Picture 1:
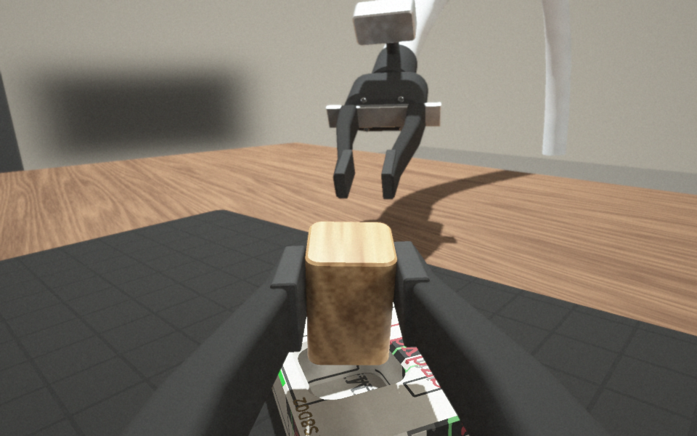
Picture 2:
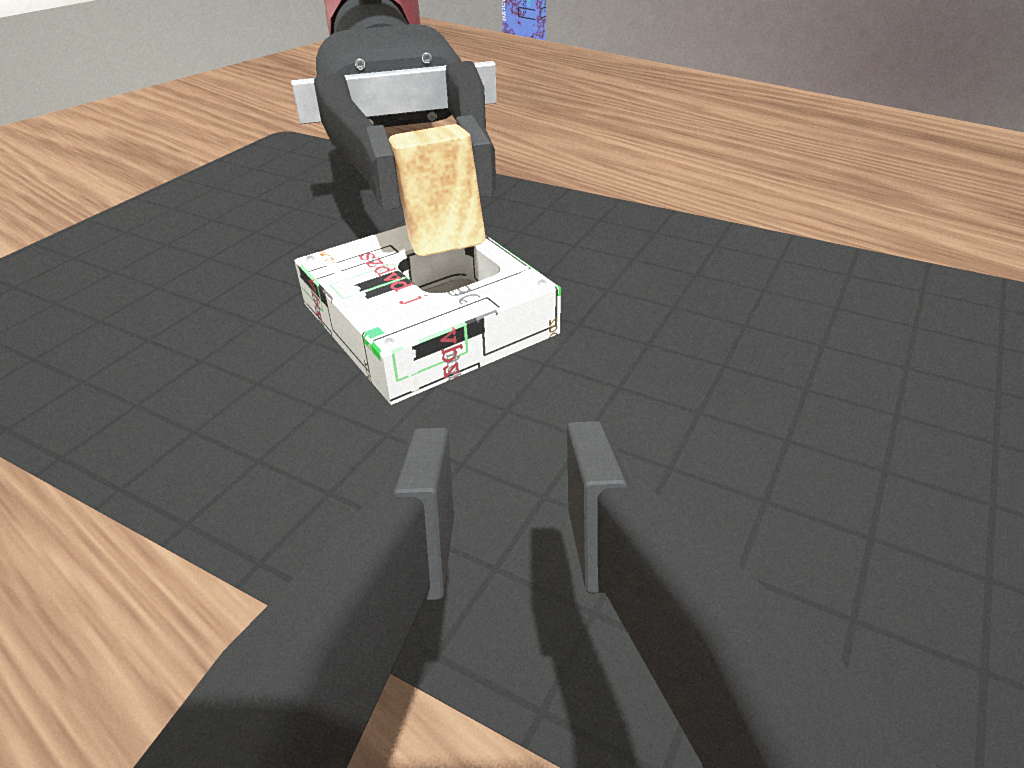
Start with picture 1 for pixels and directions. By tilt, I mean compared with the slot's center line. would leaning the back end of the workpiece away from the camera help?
yes
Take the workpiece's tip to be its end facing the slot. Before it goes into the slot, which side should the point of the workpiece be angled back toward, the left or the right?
It should be angled back toward the right.
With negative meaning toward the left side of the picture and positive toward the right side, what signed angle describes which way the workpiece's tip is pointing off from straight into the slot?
-3°
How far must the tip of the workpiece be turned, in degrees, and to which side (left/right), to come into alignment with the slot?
3 degrees, right
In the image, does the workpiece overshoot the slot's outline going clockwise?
Yes.
